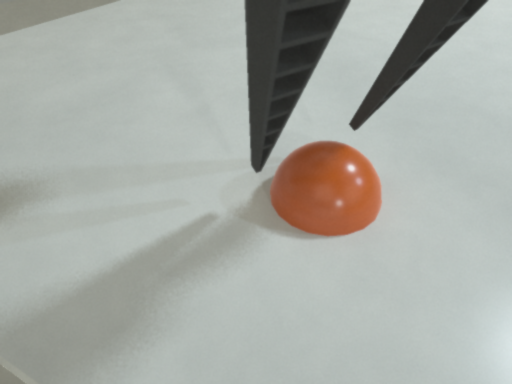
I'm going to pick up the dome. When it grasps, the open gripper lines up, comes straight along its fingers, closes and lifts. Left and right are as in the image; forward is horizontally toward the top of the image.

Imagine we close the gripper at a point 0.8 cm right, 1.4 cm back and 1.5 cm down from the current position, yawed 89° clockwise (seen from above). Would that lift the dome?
Yes
